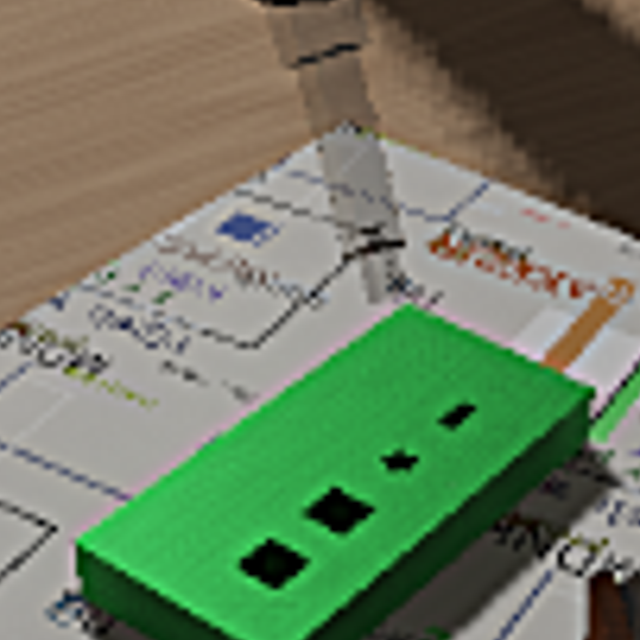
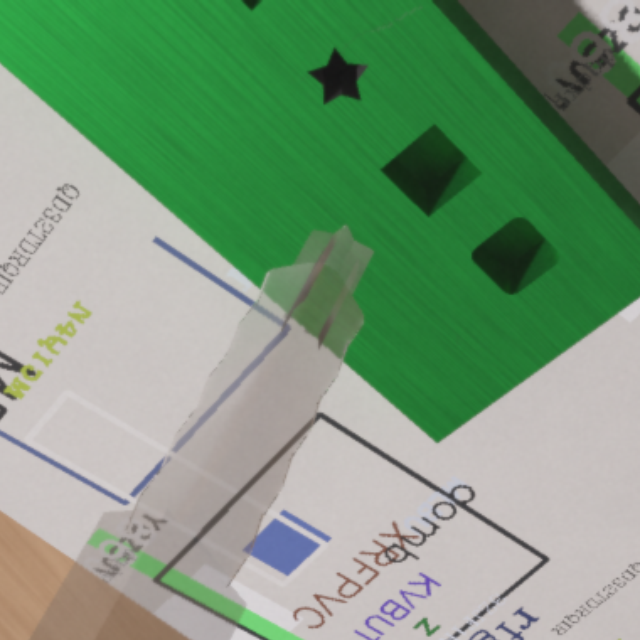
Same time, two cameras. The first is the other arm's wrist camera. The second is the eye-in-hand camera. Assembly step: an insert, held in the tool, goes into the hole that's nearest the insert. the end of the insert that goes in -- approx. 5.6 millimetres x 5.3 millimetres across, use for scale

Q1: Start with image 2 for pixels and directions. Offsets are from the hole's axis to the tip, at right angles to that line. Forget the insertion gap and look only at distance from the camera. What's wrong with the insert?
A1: Too far from the camera.

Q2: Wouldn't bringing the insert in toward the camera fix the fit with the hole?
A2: Yes

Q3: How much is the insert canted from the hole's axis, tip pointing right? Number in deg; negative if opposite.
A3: 19

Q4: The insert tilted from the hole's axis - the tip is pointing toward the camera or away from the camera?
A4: Toward

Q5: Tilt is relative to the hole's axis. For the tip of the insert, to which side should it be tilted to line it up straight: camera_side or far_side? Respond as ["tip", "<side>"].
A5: ["tip", "far_side"]

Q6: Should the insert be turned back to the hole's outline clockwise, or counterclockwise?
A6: counterclockwise
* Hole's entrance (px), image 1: [400, 462]
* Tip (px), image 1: [387, 298]
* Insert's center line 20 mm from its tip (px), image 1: [351, 157]
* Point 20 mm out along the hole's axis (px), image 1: [405, 349]
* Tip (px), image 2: [342, 247]
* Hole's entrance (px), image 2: [339, 78]
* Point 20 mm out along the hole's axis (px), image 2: [336, 166]
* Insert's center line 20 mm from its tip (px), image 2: [253, 414]
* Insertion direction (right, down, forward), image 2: [-0.03, -0.60, 0.80]
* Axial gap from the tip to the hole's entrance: 29.3 mm
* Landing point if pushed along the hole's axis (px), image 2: [346, 106]
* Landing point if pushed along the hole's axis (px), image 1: [379, 466]

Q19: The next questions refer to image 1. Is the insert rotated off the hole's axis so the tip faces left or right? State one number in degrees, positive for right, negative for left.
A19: 16

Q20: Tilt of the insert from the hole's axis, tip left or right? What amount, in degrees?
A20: Right, 16°

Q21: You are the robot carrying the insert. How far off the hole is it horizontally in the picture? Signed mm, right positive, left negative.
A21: -2.9 mm

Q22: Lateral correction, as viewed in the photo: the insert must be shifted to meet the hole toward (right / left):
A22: Right
